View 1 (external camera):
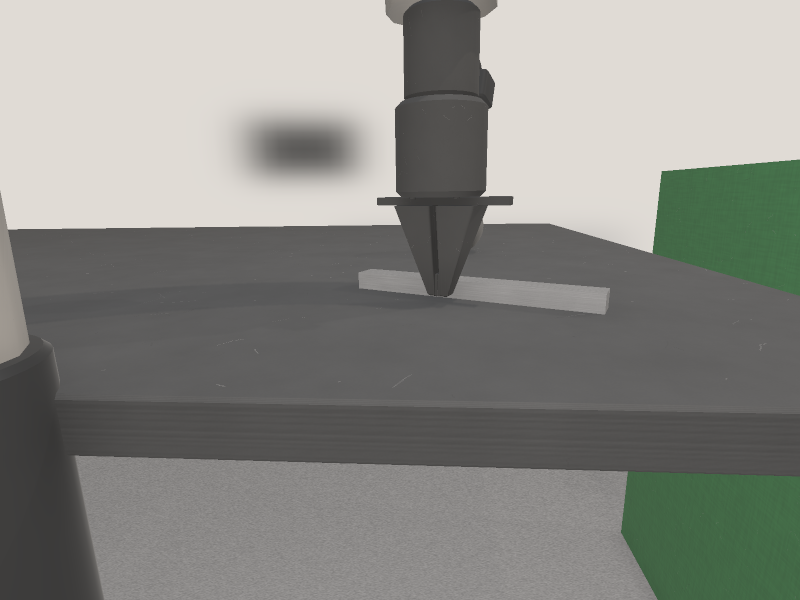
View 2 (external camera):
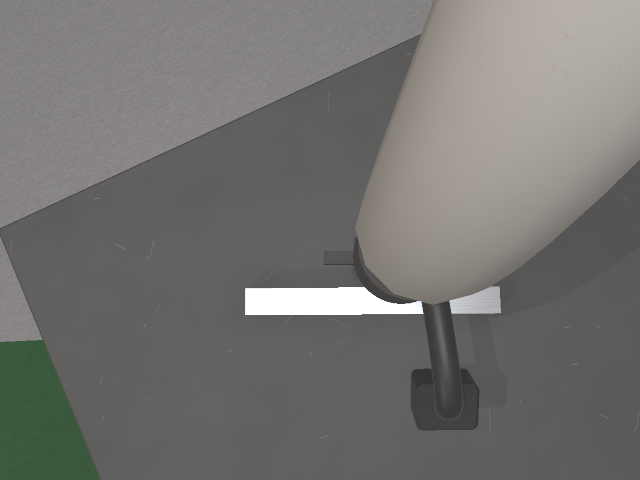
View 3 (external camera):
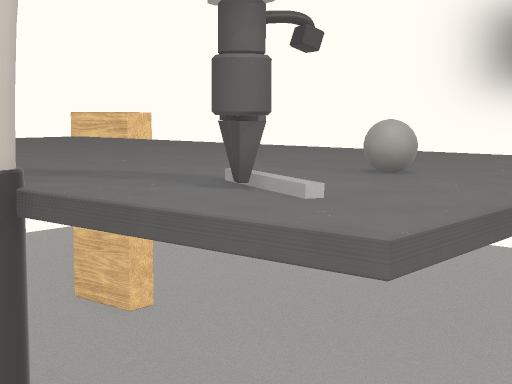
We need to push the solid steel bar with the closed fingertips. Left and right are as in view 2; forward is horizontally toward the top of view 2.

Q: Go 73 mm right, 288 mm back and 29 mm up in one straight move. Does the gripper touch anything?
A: Yes.
